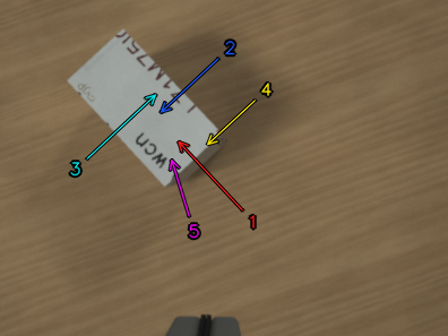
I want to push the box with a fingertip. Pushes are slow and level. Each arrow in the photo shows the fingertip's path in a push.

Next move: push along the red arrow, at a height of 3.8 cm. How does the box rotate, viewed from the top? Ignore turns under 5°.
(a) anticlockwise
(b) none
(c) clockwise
b
